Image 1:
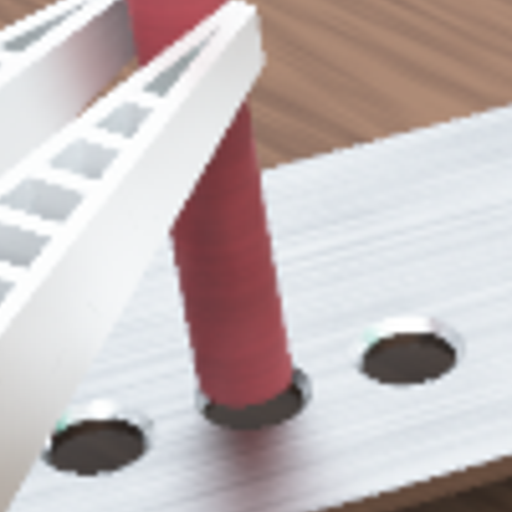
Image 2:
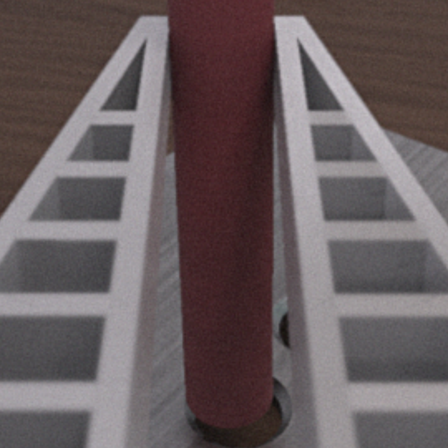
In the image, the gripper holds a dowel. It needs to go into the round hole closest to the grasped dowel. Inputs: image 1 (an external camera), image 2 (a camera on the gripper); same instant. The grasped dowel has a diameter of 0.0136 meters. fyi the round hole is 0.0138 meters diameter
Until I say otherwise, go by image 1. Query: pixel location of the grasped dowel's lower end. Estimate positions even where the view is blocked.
(245,376)

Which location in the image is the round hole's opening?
(253,394)

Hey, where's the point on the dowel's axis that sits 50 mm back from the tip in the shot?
(194,89)

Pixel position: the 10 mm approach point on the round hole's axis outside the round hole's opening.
(246,337)

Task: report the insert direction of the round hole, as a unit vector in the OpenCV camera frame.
[-0.03, 0.79, 0.61]

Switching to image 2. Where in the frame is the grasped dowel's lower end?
(228,392)

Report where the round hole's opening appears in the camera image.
(238,406)

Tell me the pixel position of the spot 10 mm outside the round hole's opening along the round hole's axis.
(238,357)

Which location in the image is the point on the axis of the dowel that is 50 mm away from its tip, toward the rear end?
(223,123)

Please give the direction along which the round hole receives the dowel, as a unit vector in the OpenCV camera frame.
[0.00, 0.90, 0.44]

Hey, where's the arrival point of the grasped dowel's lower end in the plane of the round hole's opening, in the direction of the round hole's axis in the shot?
(228,403)

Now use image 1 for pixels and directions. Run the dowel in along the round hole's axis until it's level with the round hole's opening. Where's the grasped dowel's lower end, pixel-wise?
(246,389)

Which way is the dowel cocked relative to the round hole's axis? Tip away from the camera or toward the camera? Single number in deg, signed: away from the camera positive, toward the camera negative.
+1

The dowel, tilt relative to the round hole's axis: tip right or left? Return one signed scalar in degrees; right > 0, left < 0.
+2

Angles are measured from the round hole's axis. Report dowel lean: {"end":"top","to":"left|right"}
{"end":"top","to":"left"}

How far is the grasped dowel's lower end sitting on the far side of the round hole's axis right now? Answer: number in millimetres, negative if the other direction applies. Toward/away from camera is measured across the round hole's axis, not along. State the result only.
+1.3

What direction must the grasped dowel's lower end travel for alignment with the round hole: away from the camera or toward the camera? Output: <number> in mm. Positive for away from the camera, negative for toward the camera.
-1.3

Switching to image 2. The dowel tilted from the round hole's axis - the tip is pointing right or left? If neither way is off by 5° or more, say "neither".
neither

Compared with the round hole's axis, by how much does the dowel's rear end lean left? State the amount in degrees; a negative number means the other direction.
+1
